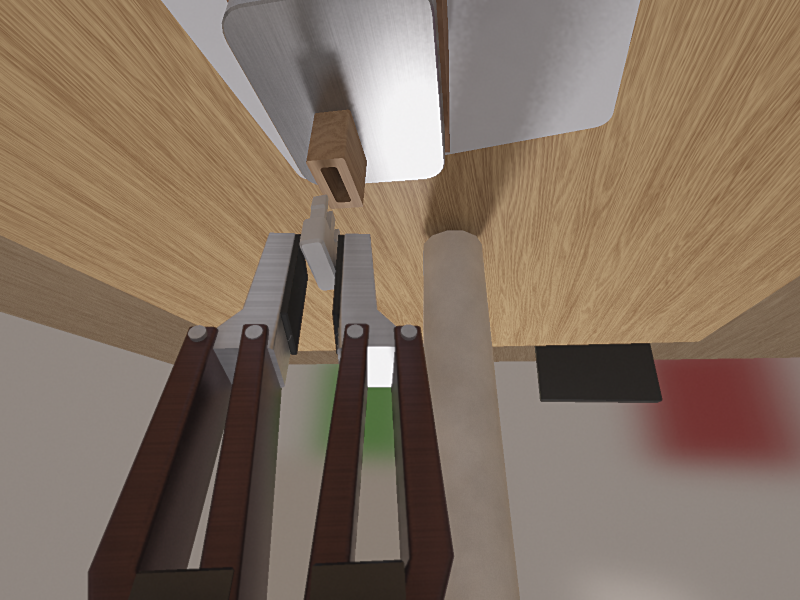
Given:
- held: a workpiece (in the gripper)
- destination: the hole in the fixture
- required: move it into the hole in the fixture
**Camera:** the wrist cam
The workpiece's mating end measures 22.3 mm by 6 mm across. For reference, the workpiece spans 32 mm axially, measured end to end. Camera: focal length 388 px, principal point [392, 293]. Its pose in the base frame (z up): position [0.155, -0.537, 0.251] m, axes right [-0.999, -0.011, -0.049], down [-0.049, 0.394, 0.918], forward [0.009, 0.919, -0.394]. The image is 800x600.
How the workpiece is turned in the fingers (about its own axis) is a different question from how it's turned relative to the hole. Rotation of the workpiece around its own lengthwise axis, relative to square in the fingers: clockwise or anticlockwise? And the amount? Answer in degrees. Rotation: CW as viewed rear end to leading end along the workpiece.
anticlockwise, 12°
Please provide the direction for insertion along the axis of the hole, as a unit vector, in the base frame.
[0.00, 0.00, -1.00]
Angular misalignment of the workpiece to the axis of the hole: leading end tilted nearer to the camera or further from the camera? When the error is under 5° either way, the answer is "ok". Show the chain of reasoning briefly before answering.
If it were straight, the workpiece would be seen about 56° from end-on
It's seen about 37° from end-on
Its rear end leans 56 - 37 = 19° nearer to the camera, so its leading end points further from the camera
Answer: further
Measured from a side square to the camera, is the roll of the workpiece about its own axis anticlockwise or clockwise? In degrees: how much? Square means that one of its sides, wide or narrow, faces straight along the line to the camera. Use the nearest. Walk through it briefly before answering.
Across its leading end, its midline runs from [320, 216] to [334, 214]
Square to the camera, that would run from [320, 214] to [334, 216]
So it's rolled about 22° anticlockwise
Answer: anticlockwise, 22°
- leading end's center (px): [327, 215]
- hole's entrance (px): [336, 185]
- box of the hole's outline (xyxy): [320, 166, 350, 202]
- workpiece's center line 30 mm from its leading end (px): [321, 264]
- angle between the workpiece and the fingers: 0°
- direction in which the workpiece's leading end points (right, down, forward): [-0.04, -0.74, 0.67]
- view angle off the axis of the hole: 52°
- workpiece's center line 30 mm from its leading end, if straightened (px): [318, 279]
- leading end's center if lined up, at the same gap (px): [332, 216]
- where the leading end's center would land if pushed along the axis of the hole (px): [331, 185]
